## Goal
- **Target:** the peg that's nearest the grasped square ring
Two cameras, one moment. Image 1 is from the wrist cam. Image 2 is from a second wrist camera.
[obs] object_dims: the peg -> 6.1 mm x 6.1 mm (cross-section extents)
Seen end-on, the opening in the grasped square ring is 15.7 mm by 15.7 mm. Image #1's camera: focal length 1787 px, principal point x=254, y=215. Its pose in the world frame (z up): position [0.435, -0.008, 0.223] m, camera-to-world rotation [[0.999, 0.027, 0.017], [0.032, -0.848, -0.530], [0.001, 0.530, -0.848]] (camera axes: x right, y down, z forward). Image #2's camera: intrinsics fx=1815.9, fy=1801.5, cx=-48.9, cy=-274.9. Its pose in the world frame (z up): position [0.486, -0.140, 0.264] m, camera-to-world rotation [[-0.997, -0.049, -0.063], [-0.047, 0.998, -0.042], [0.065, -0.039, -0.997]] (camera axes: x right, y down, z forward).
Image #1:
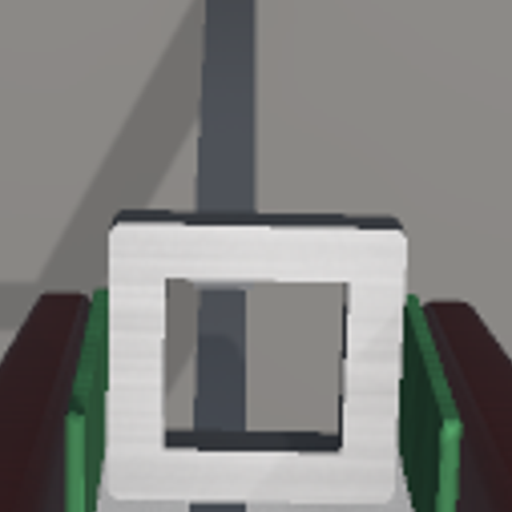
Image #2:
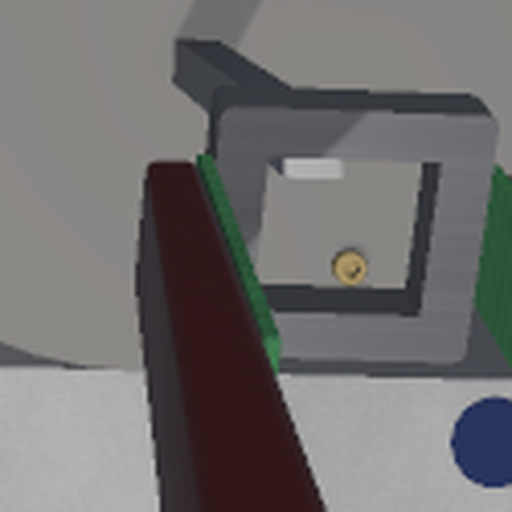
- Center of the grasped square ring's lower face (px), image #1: x=253, y=348
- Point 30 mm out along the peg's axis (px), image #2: x=405, y=215
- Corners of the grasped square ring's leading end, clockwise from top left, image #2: x=212, y=82, x=484, y=93, x=448, y=334, x=186, y=326
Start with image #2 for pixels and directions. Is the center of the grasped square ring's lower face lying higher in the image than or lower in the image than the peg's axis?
Lower
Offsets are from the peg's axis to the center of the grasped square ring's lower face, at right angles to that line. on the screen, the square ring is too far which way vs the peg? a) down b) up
a
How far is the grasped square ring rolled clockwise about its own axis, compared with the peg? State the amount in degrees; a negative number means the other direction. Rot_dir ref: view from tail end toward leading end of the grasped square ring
0
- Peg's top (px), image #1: x=224, y=263
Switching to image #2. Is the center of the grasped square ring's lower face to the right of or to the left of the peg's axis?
Left
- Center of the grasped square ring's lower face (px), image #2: x=332, y=211
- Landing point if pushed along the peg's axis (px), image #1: x=253, y=241
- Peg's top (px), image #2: x=314, y=148
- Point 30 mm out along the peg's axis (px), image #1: x=219, y=460
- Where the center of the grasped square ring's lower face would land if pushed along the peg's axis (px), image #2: x=286, y=172
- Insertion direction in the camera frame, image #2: [-0.07, 0.04, 1.00]
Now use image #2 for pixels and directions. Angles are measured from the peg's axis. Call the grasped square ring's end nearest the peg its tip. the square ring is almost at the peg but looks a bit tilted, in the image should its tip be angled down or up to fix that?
its tip should be angled down.
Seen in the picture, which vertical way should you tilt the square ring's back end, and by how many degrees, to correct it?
Up, 17°
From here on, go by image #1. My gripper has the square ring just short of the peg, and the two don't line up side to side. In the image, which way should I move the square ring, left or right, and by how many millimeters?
Left, 2.9 mm
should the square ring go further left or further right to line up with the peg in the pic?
further left
